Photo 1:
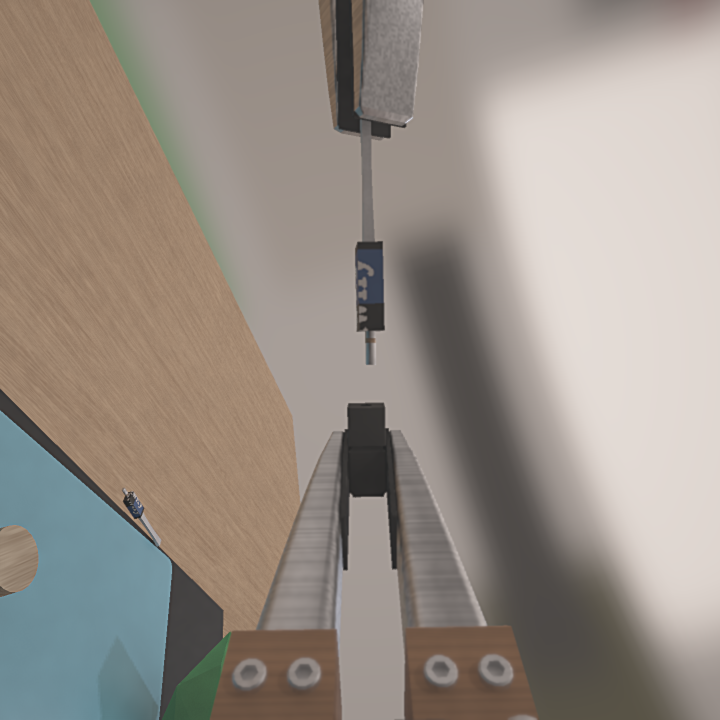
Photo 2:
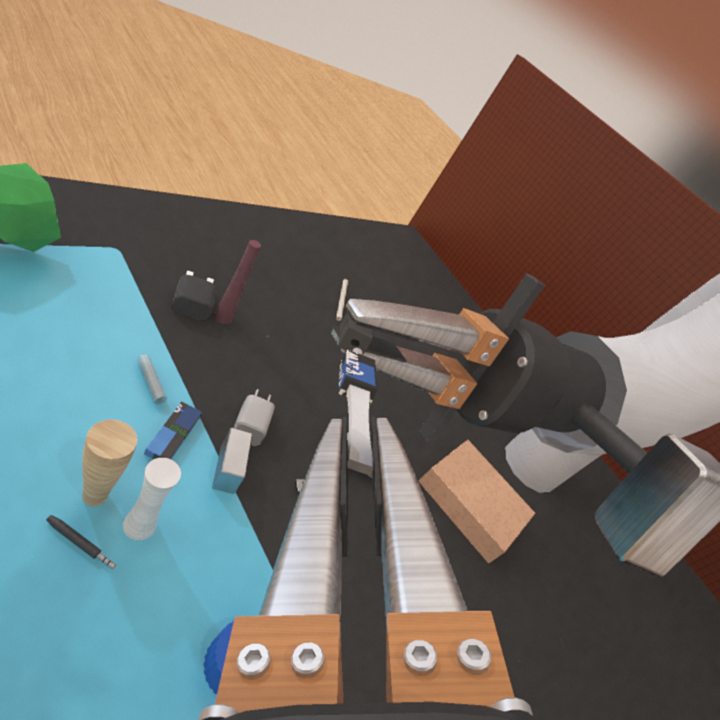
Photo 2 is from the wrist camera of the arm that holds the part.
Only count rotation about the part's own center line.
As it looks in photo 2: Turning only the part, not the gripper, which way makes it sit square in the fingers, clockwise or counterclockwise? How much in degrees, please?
24° counterclockwise
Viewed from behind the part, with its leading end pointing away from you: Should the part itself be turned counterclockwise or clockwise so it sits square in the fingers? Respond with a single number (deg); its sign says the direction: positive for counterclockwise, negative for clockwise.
24
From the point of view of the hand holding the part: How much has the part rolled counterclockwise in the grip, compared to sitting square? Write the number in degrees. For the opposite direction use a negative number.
-24
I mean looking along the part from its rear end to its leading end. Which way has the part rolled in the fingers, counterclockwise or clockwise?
clockwise
